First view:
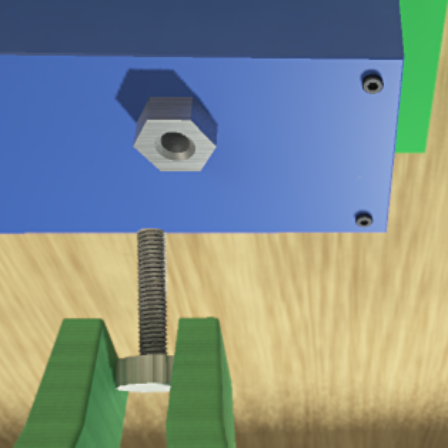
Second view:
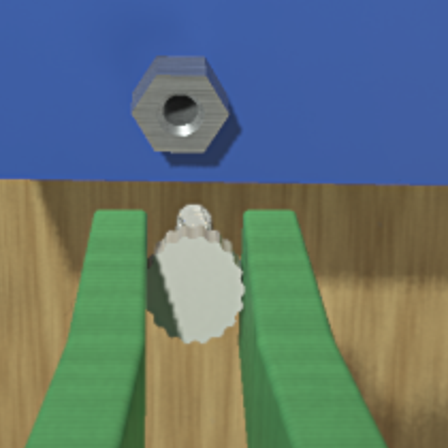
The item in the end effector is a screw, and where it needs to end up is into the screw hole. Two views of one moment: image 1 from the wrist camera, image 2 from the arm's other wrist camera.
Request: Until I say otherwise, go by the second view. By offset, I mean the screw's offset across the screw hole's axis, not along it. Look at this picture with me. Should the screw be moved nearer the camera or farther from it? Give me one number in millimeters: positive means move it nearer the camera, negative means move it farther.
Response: +3 mm
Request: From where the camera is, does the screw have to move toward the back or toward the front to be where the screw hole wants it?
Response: front
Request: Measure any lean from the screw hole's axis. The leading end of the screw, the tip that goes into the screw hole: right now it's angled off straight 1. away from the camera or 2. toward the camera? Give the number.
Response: 1
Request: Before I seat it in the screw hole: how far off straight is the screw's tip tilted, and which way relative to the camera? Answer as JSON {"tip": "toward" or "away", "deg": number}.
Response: {"tip": "away", "deg": 20}
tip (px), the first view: [151, 232]
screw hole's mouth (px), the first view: [174, 146]
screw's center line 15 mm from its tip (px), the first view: [152, 317]
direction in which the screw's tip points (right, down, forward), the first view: [-0.06, -0.98, 0.17]
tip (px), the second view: [194, 222]
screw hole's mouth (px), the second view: [180, 114]
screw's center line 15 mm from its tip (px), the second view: [194, 256]
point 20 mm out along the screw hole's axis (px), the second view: [182, 191]
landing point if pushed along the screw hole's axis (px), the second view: [190, 130]
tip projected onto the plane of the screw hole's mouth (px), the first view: [163, 135]
